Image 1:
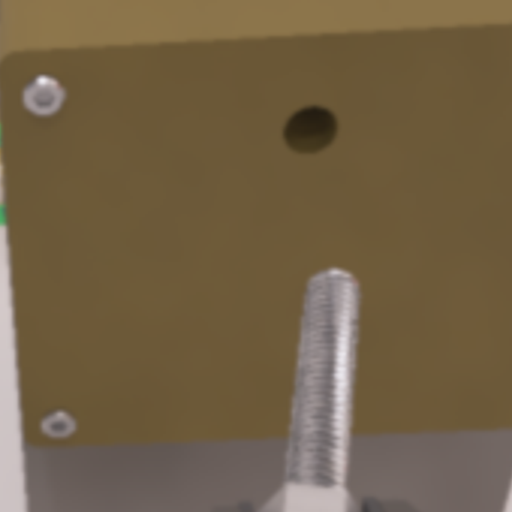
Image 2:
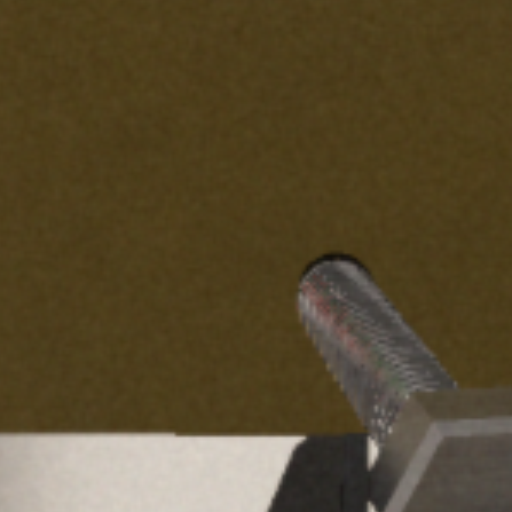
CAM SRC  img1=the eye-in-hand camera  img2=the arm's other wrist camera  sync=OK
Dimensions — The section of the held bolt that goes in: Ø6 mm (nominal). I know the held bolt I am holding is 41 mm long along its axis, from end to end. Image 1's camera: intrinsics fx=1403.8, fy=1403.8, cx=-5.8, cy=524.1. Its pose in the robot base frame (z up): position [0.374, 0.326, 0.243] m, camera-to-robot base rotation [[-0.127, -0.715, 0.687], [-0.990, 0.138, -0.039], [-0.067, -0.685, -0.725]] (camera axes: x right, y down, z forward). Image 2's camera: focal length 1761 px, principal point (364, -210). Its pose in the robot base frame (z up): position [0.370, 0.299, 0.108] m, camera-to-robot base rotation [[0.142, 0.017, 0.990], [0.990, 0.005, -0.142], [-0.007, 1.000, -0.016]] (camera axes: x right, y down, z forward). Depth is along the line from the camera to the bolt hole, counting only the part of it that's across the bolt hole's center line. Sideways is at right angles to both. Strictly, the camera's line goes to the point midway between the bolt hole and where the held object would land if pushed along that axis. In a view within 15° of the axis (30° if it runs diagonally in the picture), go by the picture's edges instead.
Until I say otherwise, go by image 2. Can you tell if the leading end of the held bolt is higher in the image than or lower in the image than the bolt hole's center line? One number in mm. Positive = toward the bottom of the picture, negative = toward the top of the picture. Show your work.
Leading end at (335, 299), bolt hole at (336, 290)
Gap along the axis ≈ 24.0 mm
Pushed straight in, it lands at (340, 223)
Its miss has a component of 67.5 px toward the top of the picture
Scale that way ≈ 11.59 px/mm
Offset = 67.5 / 11.59 = 5.8 mm
Answer: -5.8

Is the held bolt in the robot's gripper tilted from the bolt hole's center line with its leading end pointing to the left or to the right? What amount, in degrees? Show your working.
Leading end at (335, 299)
30 mm back along its center line: (433, 438)
If it were straight, that would be at (325, 445)
The difference has a component of 108.1 px to the right
At about 17.8 px/mm, that's 108.1 / 17.8 = 6.1 mm
Its rear end leans asin(6.1 / 30) = 12° that way, so its leading end points to the left
Answer: 12 degrees left
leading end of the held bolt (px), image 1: (333, 289)
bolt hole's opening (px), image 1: (310, 130)
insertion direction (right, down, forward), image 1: [0.01, -0.73, 0.69]
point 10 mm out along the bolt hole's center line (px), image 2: (334, 324)
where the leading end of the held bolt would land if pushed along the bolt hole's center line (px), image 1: (303, 172)
